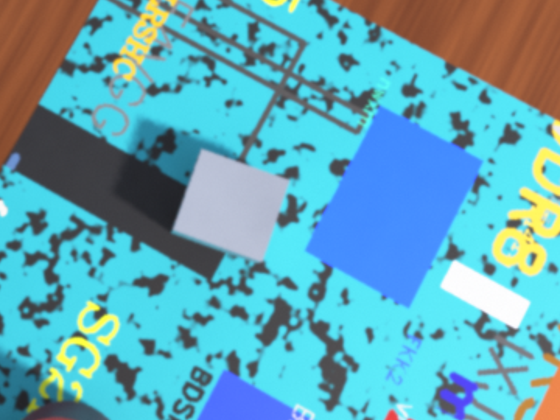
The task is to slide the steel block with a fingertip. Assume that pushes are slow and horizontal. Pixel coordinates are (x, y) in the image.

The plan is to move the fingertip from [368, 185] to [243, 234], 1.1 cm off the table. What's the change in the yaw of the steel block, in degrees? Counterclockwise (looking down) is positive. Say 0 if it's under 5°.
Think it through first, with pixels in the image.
In the image, it goes mostly left.
The center of mass is at [228, 207].
The push's line passes below the center of mass.
Pushing left, below the center of mass, turns it clockwise.
Answer: -22
